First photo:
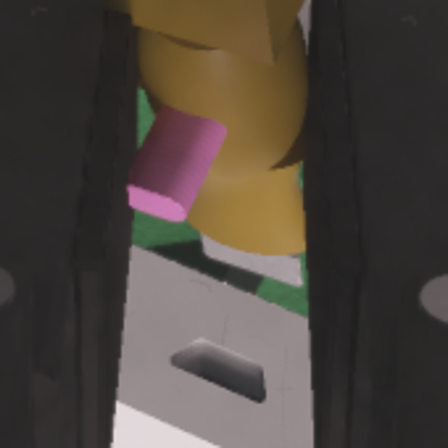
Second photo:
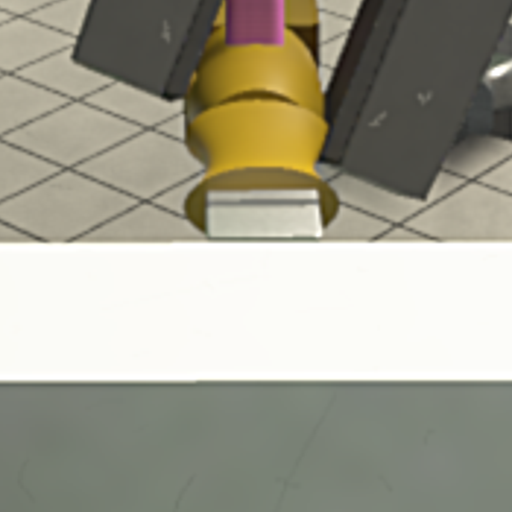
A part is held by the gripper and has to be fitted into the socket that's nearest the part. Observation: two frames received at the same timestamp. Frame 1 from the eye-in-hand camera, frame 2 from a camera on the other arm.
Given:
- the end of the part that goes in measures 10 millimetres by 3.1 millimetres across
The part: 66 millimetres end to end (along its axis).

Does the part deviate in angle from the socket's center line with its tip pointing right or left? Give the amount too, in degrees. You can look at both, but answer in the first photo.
Right, 5°

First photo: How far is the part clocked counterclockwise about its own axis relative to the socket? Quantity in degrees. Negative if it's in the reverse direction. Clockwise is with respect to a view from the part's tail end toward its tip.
2

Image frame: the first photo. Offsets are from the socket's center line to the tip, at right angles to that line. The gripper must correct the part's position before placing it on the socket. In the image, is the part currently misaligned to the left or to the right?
To the right

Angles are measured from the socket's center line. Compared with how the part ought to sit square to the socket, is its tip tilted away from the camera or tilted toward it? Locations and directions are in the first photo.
Toward it

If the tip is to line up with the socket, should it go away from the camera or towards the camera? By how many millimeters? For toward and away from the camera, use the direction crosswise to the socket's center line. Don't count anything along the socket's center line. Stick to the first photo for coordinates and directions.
Towards, 2.1 mm

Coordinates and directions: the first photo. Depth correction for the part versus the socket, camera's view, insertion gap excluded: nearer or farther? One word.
nearer
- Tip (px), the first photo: (259, 258)
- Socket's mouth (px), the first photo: (222, 367)
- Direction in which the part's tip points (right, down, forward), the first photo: [0.10, 0.63, 0.77]
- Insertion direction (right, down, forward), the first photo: [0.02, 0.61, 0.79]
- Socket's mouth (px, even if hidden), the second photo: (214, 333)
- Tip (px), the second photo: (264, 251)
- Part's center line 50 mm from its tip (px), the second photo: (250, 34)
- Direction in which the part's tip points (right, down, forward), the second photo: [0.10, 0.45, -0.89]
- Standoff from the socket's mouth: 20.1 mm
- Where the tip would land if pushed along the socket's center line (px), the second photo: (249, 372)
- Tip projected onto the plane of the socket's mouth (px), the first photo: (259, 347)

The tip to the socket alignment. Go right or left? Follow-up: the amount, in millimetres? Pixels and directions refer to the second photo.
Left, 3.1 mm

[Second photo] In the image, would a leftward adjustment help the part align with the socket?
Yes
